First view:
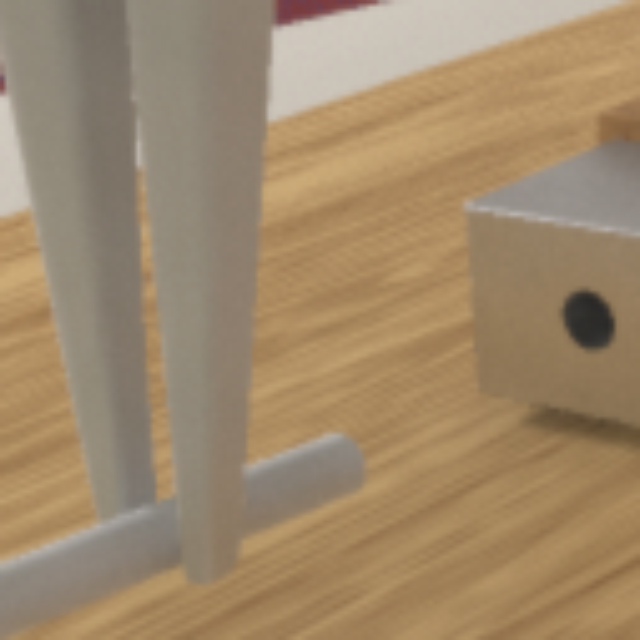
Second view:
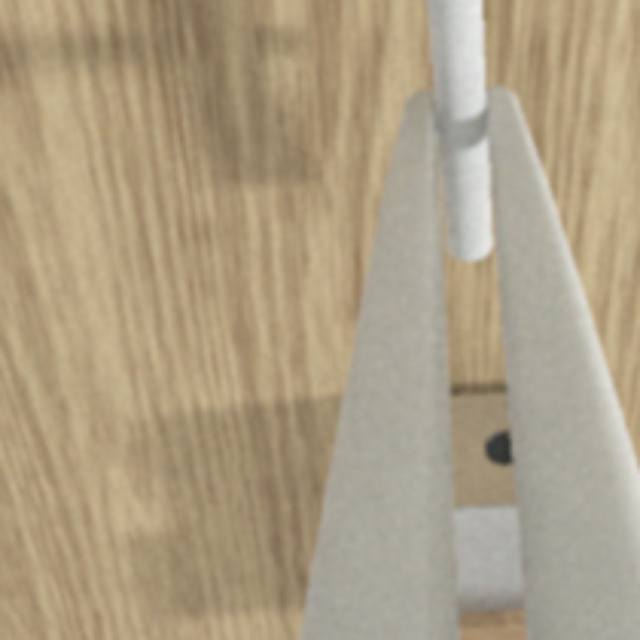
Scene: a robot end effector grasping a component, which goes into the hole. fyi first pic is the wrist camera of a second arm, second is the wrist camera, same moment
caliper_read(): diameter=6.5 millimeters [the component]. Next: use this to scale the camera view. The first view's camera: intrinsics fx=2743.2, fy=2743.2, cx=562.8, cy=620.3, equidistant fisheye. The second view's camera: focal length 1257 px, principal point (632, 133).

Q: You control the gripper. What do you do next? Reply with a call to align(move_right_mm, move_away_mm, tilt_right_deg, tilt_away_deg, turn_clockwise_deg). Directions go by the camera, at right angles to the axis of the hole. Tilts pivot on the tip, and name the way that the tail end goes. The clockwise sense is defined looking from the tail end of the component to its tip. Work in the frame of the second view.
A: align(4.4, 0.8, 0, 5, 0)
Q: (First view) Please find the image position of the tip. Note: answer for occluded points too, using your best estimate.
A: (341, 464)
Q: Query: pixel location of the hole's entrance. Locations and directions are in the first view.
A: (588, 320)
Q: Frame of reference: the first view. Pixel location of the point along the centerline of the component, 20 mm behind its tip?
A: (205, 519)
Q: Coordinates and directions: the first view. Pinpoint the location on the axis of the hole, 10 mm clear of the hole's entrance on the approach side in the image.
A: (536, 347)
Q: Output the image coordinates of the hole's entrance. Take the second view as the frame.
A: (505, 447)
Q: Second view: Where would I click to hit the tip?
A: (469, 244)
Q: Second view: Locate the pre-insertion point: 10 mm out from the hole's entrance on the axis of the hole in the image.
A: (504, 409)
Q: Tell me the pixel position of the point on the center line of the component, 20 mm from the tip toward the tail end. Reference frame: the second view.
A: (463, 144)
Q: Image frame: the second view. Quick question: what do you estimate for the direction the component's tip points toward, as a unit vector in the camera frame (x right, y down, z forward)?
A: [-0.05, 0.72, 0.69]
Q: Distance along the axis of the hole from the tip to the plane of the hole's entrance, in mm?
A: 48.5 mm
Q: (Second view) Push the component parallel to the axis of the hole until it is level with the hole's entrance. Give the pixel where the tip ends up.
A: (479, 453)
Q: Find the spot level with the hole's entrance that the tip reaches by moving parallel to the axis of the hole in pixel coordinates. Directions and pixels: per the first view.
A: (619, 319)
